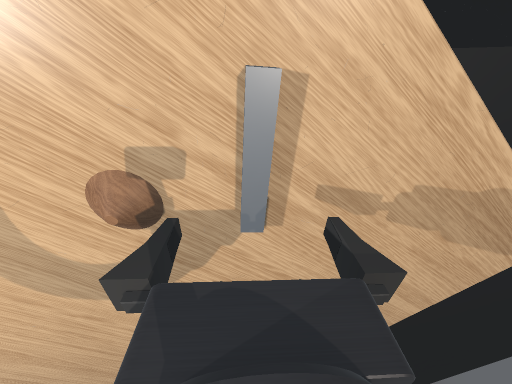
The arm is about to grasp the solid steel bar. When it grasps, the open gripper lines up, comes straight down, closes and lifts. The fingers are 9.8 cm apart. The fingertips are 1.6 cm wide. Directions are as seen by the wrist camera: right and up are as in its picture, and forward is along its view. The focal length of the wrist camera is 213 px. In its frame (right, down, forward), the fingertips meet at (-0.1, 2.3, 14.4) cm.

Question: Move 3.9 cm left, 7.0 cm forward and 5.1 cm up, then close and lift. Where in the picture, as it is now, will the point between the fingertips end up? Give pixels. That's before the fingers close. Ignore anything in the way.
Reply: (215, 163)

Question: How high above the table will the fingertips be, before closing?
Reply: 1.0 cm

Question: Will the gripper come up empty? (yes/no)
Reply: yes
